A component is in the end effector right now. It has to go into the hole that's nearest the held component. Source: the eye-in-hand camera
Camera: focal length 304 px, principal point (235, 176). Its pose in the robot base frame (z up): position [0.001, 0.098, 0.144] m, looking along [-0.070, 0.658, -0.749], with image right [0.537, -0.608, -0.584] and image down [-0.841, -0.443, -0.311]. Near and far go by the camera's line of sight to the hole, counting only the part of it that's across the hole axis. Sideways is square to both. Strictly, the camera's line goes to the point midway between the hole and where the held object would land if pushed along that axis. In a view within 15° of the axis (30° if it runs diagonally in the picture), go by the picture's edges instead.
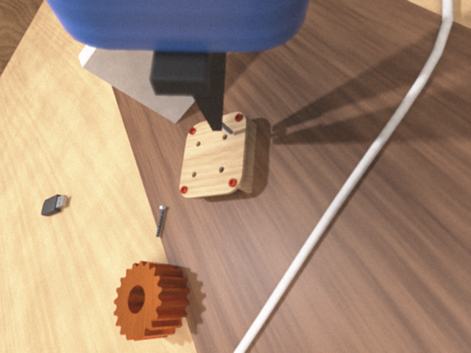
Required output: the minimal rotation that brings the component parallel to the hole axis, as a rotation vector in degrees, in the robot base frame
[-5, -3, 0]

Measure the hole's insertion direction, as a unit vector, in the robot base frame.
[0.00, 0.00, -1.00]

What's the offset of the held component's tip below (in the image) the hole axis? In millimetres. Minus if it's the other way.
-4.4

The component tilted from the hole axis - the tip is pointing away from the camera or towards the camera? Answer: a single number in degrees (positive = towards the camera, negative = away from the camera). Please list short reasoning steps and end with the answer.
Tip at (231, 132)
10 mm back along its center line: (222, 125)
If it were straight, that would be at (221, 125)
The difference has a component of 1.1 px towards the camera
At about 1.15 px/mm, that's 1.1 / 1.15 = 1.0 mm
Its tail end leans asin(1.0 / 10) = 6° that way, so its tip points away from the camera
So: -6

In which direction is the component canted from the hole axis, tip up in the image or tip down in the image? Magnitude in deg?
down, 3 deg

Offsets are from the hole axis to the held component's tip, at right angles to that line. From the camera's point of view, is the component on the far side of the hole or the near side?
The near side

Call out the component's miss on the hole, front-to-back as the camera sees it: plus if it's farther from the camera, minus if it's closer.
-4.8 mm

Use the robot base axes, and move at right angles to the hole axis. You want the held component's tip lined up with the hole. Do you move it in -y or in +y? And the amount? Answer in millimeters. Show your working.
Move down in the image ≈ 4.4 mm, along [-1.00, 0.04, 0.00]
Move away from the camera ≈ 4.8 mm, along [0.04, 1.00, 0.00]
y: 4.4 × 0.04 + 4.8 × 1.0 = 5.0 mm
So: +y, 5.0 mm
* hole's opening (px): (224, 137)
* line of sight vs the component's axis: 41 deg
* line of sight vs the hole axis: 47 deg
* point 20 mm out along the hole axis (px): (203, 122)
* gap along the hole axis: 2.1 mm
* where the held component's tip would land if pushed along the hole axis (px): (233, 134)
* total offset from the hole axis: 6.5 mm
